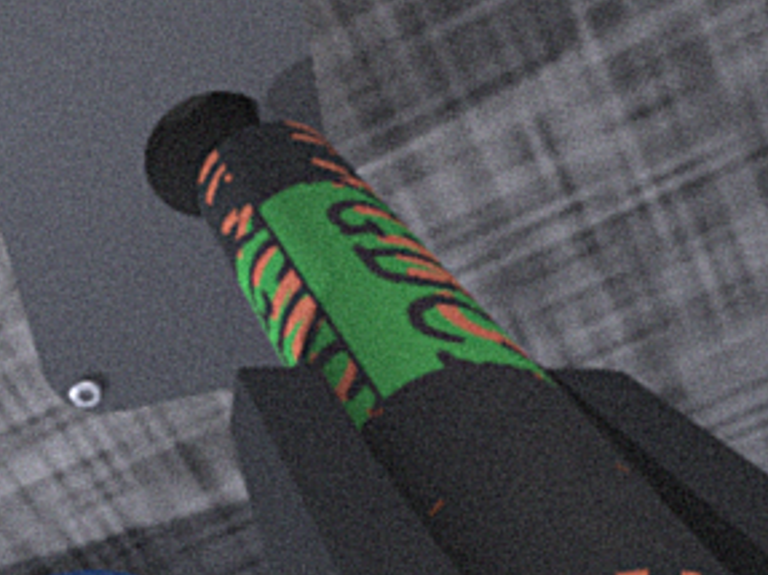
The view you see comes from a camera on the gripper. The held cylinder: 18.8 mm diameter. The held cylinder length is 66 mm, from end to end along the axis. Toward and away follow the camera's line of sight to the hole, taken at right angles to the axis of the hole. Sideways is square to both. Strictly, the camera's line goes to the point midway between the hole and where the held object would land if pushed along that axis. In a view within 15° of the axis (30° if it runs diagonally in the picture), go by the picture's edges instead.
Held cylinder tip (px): [270, 187]
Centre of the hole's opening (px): [214, 156]
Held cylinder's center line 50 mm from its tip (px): [485, 488]
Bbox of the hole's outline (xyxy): [144, 91, 285, 218]
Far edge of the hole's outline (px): [249, 207]
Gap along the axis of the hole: 7.2 mm
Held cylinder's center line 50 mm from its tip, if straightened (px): [484, 489]
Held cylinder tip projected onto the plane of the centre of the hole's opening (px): [252, 161]

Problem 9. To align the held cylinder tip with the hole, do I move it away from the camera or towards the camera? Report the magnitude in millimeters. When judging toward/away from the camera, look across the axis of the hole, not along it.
Towards, 3.7 mm

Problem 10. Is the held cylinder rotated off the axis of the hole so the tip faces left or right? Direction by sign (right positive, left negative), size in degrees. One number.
0

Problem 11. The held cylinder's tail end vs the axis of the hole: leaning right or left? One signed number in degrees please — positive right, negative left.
0
